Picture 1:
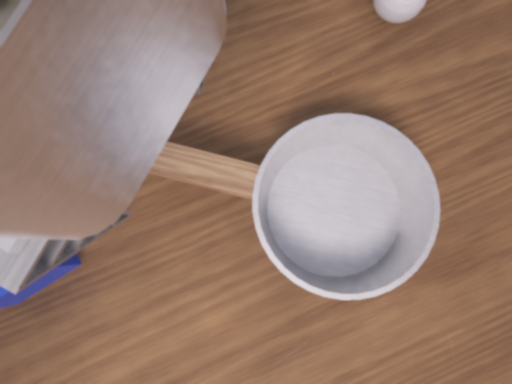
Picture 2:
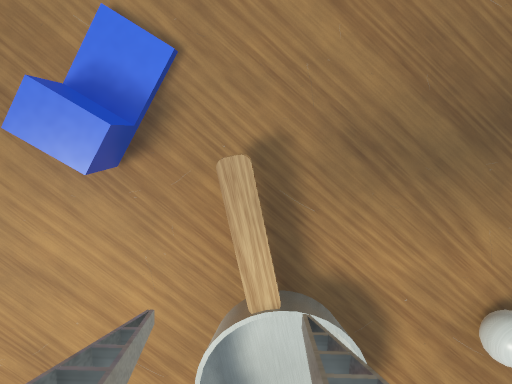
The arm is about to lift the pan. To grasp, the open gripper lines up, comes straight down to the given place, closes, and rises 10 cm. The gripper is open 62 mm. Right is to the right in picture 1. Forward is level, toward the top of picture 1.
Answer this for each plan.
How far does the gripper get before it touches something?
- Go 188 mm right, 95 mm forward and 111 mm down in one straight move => About 162 mm
